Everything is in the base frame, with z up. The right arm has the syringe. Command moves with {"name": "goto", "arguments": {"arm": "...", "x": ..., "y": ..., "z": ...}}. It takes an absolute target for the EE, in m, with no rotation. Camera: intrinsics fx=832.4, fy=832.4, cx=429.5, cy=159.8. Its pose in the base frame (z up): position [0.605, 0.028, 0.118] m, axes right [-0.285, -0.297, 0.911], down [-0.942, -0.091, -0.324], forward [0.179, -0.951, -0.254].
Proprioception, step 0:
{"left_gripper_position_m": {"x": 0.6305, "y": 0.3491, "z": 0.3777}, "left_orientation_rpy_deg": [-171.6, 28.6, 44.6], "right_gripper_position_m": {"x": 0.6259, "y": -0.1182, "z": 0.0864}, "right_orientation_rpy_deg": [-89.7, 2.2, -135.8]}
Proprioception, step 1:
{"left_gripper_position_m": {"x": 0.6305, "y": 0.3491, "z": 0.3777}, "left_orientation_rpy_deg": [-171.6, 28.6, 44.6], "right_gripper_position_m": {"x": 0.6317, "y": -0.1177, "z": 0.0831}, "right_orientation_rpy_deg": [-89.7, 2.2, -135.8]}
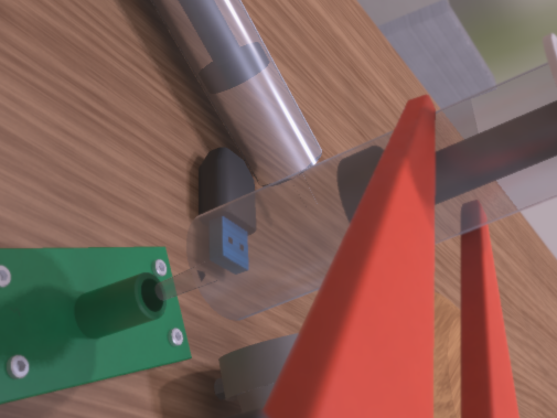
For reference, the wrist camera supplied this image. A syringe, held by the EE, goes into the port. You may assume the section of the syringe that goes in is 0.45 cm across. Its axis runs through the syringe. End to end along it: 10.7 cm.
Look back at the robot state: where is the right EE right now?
{"x": 0.6317, "y": -0.1177, "z": 0.0831}
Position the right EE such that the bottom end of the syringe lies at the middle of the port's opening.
{"name": "goto", "arguments": {"arm": "right", "x": 0.6315, "y": -0.1165, "z": 0.0818}}
